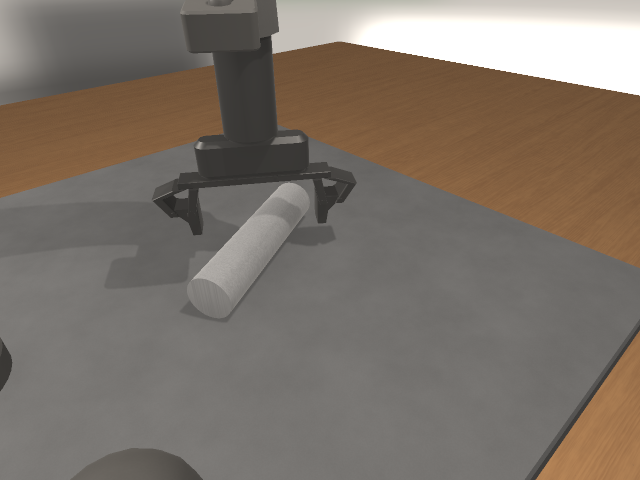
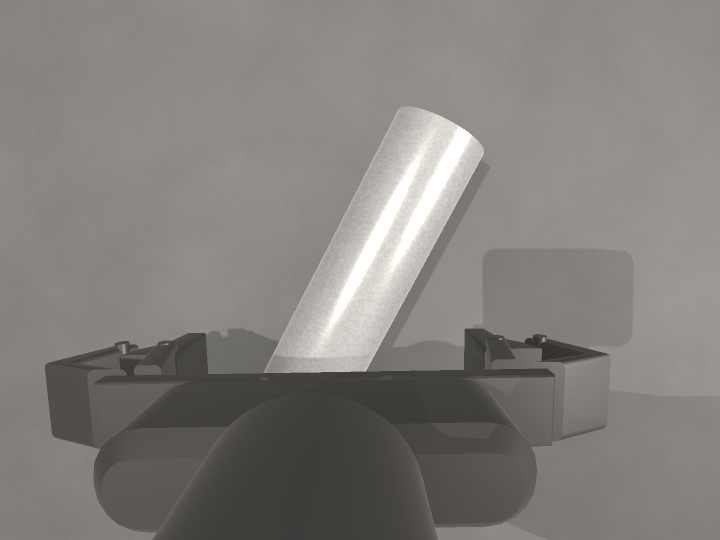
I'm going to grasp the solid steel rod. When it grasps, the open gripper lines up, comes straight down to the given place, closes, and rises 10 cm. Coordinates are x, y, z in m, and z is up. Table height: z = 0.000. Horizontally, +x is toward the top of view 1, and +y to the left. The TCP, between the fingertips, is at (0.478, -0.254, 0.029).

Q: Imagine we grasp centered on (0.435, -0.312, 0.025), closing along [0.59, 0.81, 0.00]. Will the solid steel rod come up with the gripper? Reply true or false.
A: false

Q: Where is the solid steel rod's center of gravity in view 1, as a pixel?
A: (257, 241)
